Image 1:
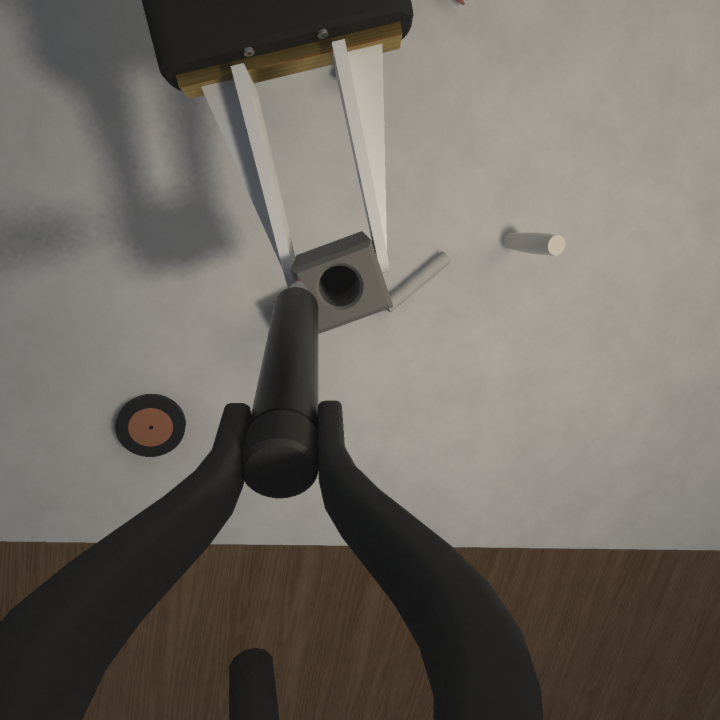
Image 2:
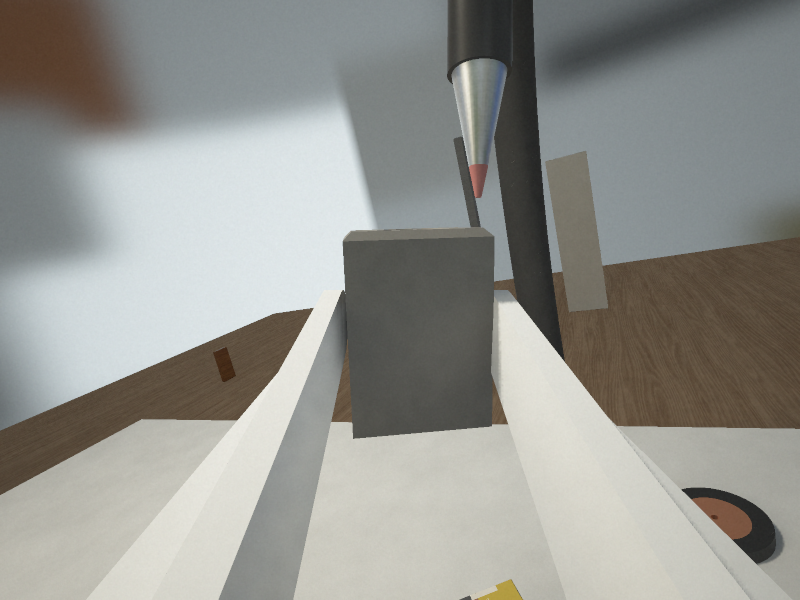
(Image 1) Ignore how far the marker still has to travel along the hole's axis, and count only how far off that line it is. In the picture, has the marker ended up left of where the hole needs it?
Yes
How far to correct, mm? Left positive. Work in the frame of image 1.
-18 mm
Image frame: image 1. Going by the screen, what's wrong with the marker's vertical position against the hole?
It's high
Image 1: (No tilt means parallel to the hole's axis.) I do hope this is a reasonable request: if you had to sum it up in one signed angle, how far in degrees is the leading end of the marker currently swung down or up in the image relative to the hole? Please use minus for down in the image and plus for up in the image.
+9°
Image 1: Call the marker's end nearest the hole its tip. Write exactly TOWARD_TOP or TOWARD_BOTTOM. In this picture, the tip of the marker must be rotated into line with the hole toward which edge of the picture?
TOWARD_BOTTOM
